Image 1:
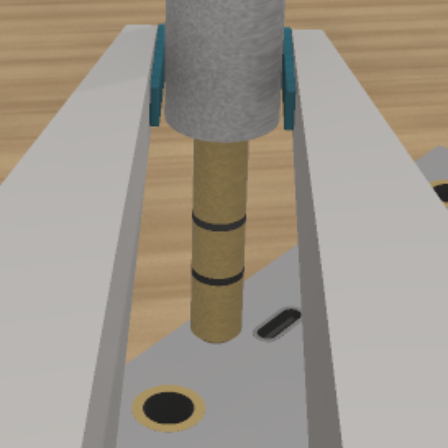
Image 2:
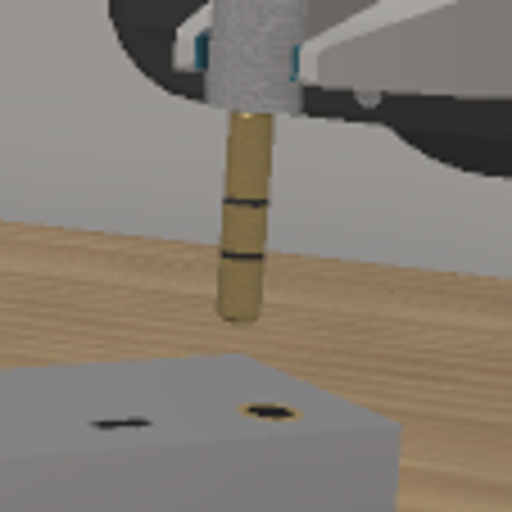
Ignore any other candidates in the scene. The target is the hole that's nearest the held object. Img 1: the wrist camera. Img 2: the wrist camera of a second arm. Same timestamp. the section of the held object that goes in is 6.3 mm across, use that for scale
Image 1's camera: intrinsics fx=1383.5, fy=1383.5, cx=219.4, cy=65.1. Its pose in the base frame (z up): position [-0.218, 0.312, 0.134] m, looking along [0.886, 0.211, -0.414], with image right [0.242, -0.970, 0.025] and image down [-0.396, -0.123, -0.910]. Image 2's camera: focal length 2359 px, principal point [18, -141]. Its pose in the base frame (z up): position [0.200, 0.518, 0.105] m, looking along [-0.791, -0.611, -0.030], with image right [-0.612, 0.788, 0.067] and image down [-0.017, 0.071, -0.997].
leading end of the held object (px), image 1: [215, 333]
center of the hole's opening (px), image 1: [168, 408]
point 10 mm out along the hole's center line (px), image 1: [169, 343]
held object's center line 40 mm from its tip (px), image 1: [224, 35]
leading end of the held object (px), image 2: [237, 320]
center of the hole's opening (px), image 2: [270, 412]
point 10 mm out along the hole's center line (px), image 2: [275, 340]
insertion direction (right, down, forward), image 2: [-0.07, 1.00, 0.03]
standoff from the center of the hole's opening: 12 mm
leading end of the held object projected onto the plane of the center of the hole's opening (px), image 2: [231, 404]
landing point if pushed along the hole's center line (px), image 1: [213, 410]

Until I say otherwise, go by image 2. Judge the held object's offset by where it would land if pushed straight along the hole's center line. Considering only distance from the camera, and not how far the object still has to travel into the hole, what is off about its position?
It is too far from the camera

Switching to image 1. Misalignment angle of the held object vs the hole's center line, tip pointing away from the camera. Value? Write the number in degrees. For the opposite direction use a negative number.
0
